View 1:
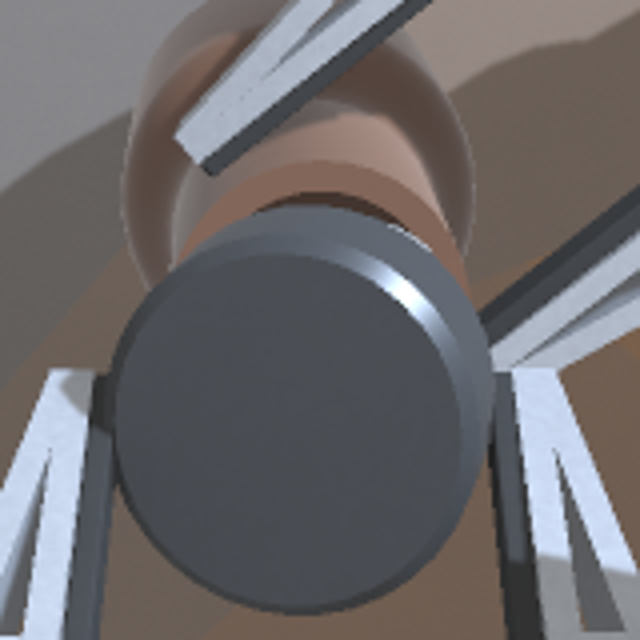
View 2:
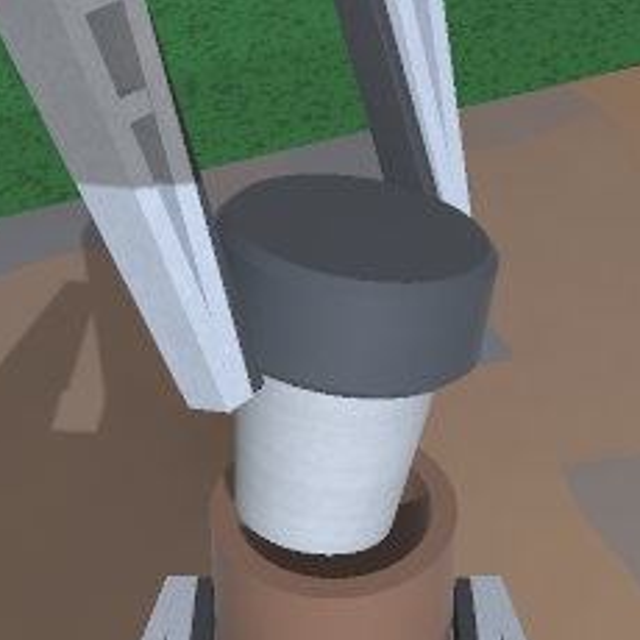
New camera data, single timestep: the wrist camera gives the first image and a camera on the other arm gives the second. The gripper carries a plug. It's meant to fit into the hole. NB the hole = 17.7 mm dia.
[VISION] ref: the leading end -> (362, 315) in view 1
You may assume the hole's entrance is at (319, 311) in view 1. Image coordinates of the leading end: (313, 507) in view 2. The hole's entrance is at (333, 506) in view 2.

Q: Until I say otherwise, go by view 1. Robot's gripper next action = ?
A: Tilt the plug's back end 13.6 degrees right, pivoting on its leading end. Shift the plug 3.0 mm left. Then slide it straight in.
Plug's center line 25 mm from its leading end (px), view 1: (293, 419)
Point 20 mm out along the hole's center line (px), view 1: (333, 389)
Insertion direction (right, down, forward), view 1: [-0.06, -0.01, 1.00]
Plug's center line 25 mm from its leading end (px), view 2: (355, 249)
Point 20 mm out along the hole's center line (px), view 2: (333, 327)
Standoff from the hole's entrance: 2.1 mm
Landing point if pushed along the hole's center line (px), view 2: (313, 525)
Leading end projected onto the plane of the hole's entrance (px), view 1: (361, 307)
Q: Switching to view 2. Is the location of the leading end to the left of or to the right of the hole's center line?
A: Left
